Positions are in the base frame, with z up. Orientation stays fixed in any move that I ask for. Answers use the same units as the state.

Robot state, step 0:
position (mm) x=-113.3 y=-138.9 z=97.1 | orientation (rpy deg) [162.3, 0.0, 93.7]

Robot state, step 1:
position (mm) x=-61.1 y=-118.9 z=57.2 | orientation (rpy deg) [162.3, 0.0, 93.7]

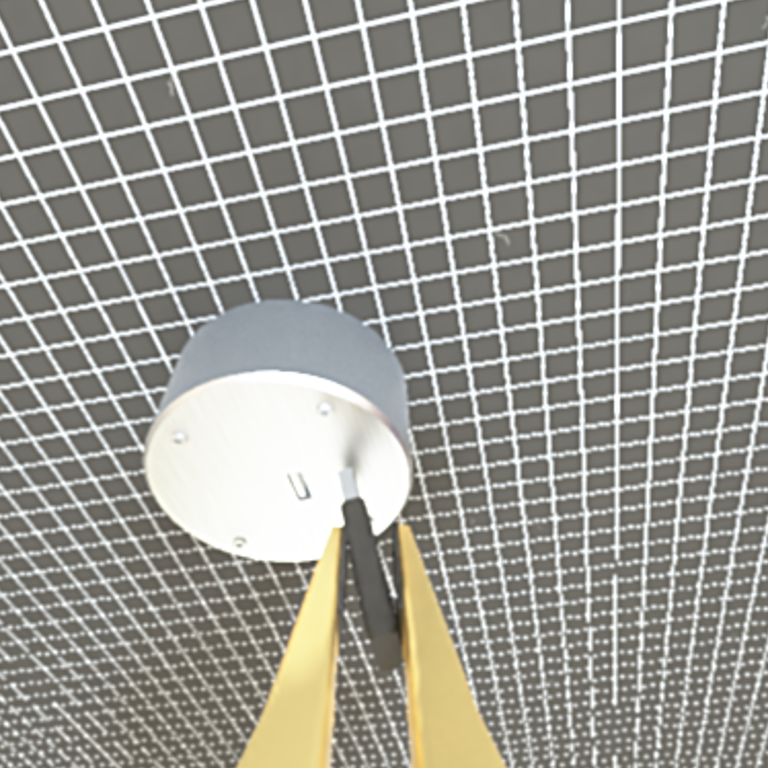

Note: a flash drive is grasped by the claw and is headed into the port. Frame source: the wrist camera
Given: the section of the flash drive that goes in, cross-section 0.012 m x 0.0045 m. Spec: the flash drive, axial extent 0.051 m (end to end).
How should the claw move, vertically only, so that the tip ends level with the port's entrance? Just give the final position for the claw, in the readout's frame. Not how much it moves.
x=-61.1 y=-118.9 z=55.0
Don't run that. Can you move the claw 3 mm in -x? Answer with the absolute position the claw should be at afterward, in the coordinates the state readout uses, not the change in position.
x=-64.1 y=-118.9 z=57.2
